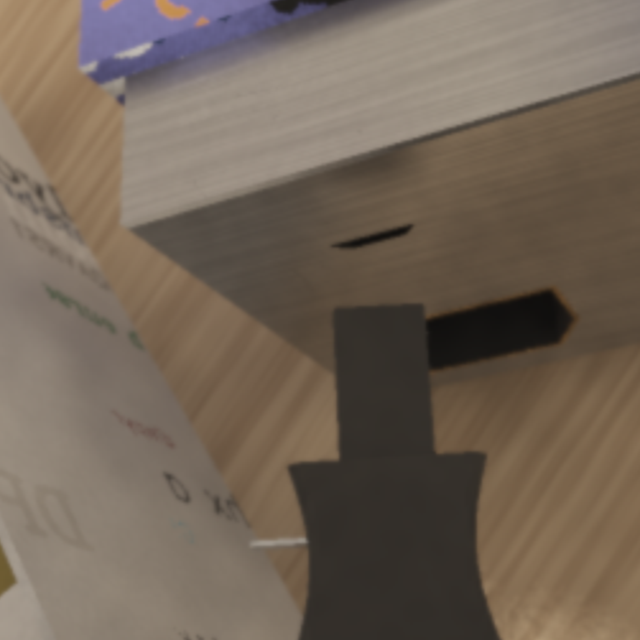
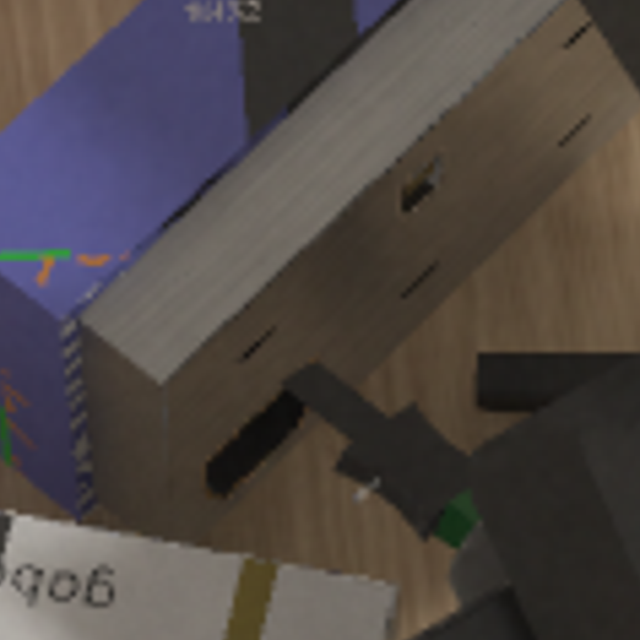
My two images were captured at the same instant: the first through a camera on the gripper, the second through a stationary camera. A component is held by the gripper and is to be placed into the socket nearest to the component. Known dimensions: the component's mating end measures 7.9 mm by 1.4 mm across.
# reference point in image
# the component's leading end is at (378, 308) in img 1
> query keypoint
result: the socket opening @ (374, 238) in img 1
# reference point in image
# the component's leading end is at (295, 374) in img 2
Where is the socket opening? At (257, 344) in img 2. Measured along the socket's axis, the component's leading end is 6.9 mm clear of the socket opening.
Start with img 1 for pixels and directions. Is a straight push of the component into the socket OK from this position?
No. Turn the component 23 degrees anticlockwise, as seen from its back end. Then slide it straight in.
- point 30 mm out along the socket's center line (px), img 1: (395, 572)
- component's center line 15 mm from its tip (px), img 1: (388, 474)
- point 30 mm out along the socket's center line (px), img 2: (424, 475)
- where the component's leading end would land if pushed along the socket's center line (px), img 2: (257, 344)
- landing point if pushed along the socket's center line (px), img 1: (374, 238)
